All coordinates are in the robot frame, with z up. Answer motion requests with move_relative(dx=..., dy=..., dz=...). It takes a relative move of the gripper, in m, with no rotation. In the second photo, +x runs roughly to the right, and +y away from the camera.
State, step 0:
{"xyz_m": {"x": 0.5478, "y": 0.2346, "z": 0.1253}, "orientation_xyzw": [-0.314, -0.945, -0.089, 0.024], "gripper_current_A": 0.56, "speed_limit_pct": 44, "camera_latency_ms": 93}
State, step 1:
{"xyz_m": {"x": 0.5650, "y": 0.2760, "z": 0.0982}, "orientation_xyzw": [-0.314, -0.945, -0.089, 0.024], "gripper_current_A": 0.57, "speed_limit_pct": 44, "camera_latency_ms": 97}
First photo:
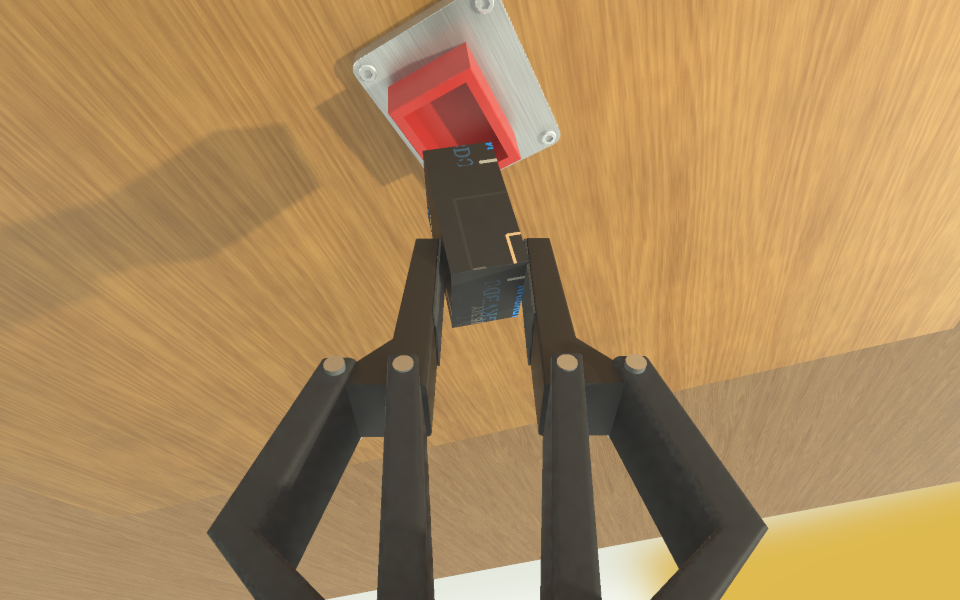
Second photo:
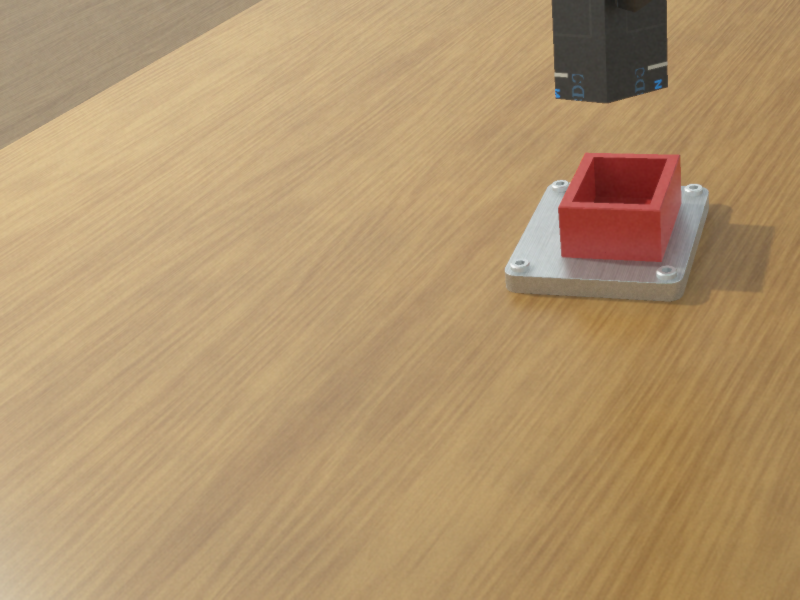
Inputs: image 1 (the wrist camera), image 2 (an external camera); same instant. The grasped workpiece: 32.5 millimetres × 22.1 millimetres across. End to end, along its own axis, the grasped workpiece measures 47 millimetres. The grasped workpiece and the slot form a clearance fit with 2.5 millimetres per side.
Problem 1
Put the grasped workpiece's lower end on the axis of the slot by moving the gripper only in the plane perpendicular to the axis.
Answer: move_relative(dx=0.0013, dy=0.0070, dz=0.0000)

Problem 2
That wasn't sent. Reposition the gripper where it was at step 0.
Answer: move_relative(dx=-0.0172, dy=-0.0414, dz=0.0271)

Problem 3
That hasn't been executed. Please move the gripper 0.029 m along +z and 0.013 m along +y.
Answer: move_relative(dx=0.0000, dy=0.0130, dz=0.0290)

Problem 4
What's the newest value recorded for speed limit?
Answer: 44%
